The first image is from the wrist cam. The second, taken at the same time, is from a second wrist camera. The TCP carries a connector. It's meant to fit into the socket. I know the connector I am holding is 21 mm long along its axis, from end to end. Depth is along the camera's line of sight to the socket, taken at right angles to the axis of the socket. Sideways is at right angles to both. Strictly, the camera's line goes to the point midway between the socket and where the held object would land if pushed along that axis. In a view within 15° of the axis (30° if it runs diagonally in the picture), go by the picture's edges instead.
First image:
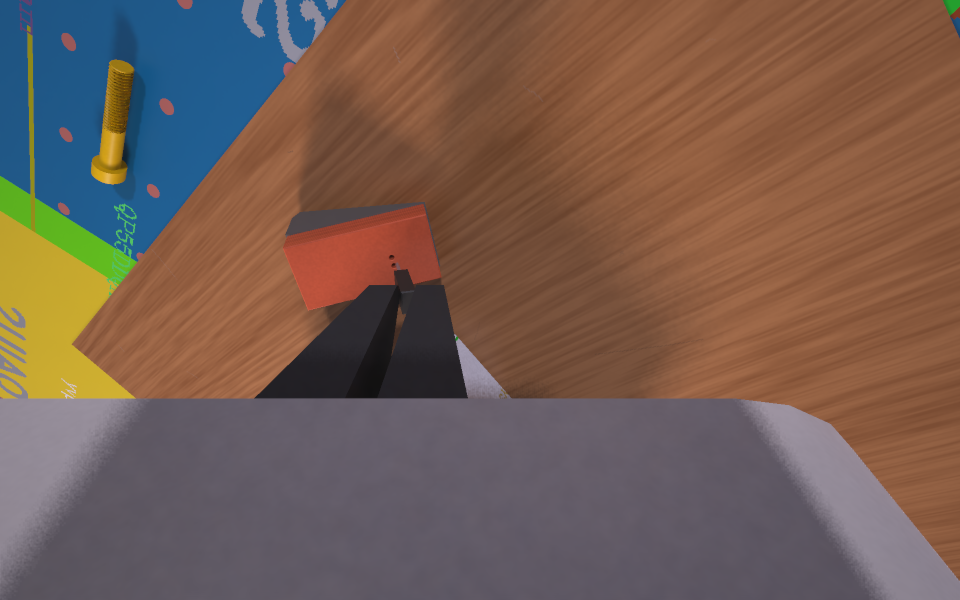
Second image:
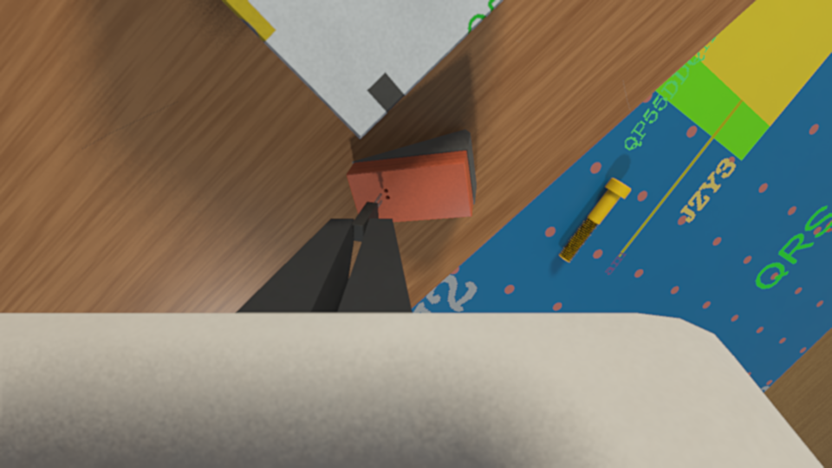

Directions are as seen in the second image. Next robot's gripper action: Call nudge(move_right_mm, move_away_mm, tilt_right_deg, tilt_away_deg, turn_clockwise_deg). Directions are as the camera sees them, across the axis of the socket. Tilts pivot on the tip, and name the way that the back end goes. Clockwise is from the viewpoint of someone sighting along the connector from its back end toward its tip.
nudge(1.2, 0.0, 5, -3, -10)

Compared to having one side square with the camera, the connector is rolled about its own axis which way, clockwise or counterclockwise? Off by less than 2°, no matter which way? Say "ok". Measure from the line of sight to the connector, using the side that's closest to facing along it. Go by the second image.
counterclockwise
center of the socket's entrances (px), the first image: (392, 261)
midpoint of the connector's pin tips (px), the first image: (397, 268)
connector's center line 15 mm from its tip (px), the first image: (405, 292)
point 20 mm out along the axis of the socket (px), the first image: (395, 295)
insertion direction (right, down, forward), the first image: [-0.16, -0.48, 0.86]
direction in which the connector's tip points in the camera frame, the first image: [-0.26, -0.45, 0.85]
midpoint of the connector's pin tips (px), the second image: (381, 197)
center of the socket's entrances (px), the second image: (386, 194)
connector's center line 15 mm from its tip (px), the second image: (364, 223)
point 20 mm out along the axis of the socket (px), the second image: (371, 227)
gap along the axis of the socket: 3.5 mm
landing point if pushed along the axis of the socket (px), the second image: (383, 192)
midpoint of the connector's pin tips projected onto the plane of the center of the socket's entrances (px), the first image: (397, 263)
